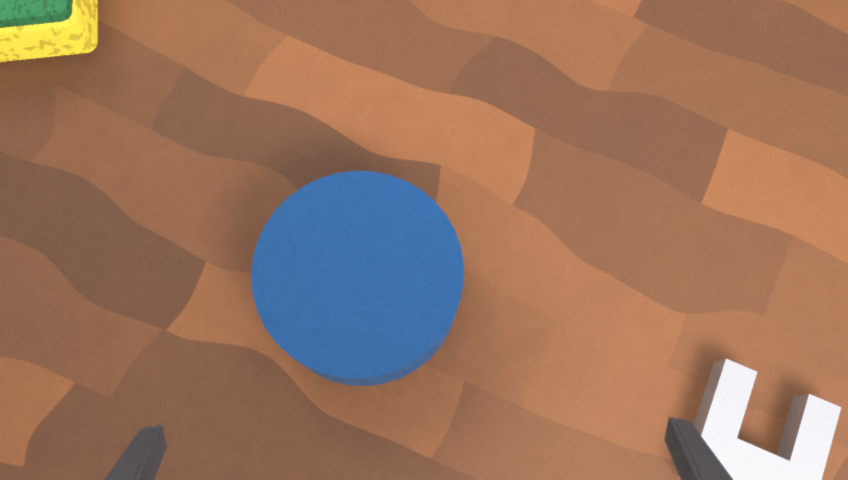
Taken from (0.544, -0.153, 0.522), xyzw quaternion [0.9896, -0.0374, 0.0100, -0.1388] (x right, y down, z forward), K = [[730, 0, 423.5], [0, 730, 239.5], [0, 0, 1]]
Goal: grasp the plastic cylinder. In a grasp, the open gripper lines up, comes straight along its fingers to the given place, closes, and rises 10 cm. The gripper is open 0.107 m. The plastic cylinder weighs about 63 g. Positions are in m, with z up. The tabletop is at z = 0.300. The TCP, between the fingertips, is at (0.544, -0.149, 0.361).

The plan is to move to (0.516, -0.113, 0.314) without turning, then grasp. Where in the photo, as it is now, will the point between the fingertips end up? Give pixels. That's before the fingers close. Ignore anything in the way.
(312, 312)

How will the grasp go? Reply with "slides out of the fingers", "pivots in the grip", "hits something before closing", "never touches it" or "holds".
holds
